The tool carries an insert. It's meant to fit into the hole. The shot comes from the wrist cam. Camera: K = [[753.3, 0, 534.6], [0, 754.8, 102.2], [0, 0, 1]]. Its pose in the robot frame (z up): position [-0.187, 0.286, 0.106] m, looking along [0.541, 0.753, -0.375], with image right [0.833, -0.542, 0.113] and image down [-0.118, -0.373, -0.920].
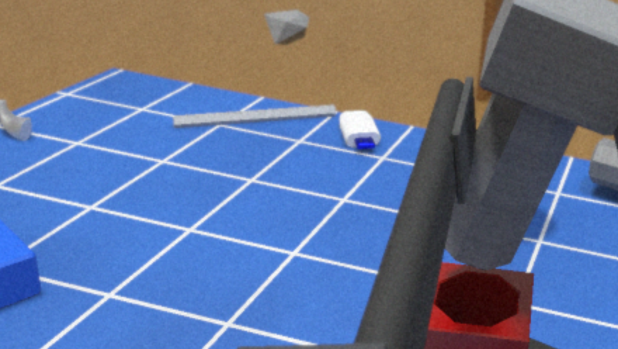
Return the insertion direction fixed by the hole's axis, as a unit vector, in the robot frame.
[0.00, 0.00, -1.00]

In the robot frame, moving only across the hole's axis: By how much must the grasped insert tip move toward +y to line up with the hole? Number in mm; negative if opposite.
-6

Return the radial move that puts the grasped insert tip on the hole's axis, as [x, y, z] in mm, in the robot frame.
[-0.8, -5.6, 0.0]

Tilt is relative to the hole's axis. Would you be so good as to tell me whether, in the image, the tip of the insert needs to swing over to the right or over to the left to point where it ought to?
It needs to swing 16.1° over to the right.

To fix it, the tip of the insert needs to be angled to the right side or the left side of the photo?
It needs to be angled to the right side.

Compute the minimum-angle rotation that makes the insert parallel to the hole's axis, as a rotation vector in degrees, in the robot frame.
[-10, -13, 0]

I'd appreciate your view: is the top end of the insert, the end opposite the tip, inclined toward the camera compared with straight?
Yes

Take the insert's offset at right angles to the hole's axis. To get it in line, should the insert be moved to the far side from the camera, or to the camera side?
To the camera side, 5 mm.

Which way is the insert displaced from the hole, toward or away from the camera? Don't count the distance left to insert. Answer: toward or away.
away

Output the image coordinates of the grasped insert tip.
(472, 244)

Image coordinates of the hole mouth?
(477, 297)

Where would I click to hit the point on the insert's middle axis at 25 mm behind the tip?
(514, 154)

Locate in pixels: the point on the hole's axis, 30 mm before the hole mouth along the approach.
(489, 179)

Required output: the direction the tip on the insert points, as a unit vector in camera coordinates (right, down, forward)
[-0.38, 0.84, 0.37]

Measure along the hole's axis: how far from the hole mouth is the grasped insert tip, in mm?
10 mm

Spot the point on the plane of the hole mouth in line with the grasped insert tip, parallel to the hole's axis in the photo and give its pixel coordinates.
(469, 282)

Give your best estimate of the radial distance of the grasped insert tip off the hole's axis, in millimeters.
6
